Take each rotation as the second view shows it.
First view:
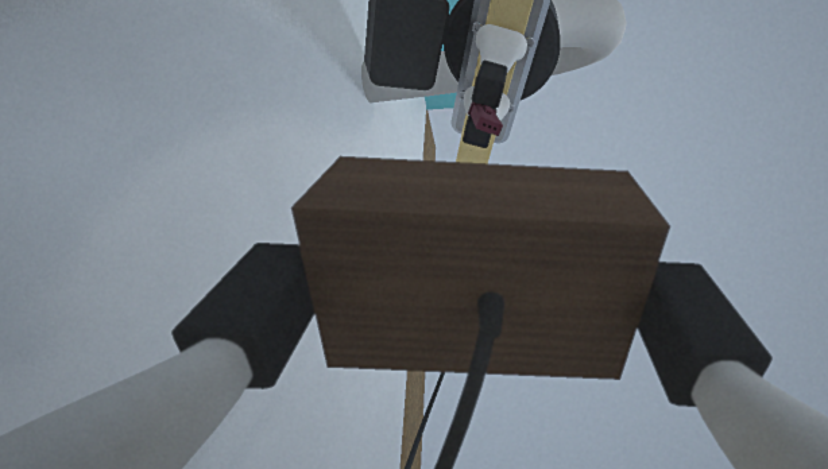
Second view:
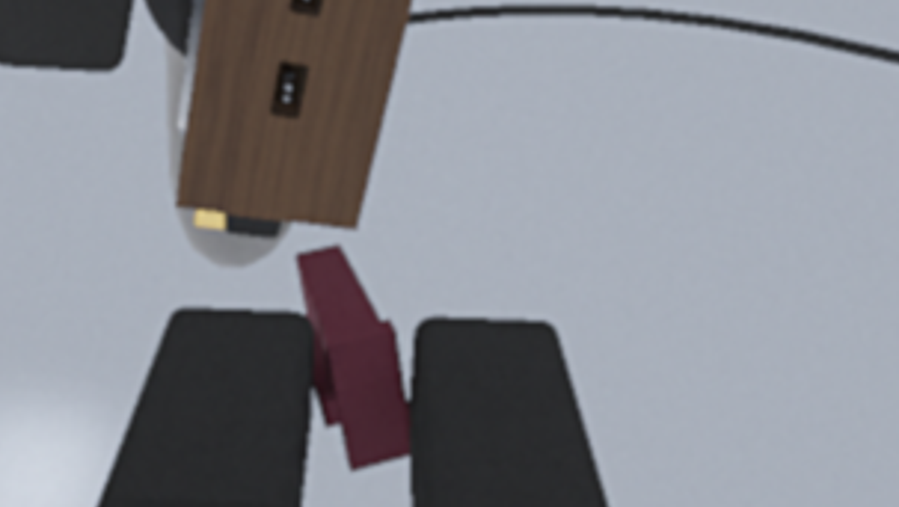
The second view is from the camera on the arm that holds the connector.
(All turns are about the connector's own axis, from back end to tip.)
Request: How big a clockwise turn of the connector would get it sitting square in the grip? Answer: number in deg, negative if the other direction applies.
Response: 11

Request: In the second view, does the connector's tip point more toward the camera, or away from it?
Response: Away
